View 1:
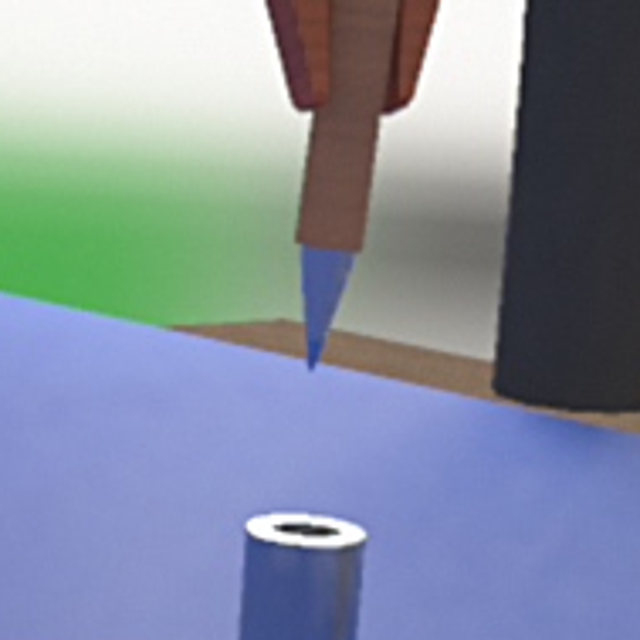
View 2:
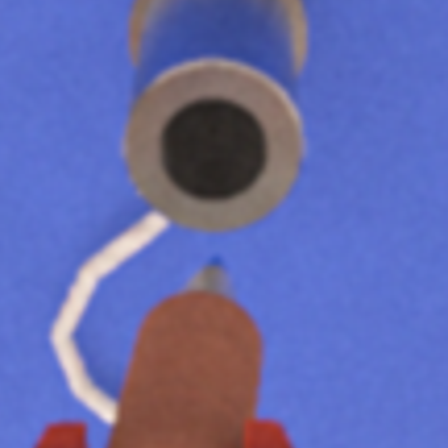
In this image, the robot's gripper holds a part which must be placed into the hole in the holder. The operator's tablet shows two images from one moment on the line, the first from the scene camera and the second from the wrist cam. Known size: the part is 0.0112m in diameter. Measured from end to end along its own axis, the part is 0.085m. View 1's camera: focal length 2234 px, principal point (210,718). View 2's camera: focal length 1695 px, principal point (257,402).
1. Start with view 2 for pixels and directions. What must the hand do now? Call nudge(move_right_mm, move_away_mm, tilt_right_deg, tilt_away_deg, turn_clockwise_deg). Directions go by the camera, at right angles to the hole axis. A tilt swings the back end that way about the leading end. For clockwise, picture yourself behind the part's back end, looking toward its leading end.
nudge(-0.7, -2.0, 4, 0, 0)

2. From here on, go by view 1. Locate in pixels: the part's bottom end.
(310,369)

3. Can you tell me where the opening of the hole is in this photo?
(305,529)

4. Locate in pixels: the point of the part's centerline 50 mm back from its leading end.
(355,53)

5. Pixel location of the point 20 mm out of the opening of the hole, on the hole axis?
(315,410)

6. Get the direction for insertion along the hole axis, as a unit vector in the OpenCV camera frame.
[-0.06, 0.95, 0.31]

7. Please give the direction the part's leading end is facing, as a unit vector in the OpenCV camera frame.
[-0.13, 0.95, 0.29]

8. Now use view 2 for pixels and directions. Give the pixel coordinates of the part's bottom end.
(216,260)

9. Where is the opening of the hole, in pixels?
(213,150)

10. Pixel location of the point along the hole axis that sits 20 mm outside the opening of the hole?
(211,217)

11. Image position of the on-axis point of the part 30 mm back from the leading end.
(189,402)

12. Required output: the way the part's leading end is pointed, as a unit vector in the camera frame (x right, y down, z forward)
[0.05, -0.46, 0.89]

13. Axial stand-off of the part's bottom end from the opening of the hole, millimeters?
26.3 mm

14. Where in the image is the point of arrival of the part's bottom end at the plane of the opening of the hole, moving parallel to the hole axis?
(219,167)

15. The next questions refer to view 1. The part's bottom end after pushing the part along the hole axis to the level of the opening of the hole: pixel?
(298,526)
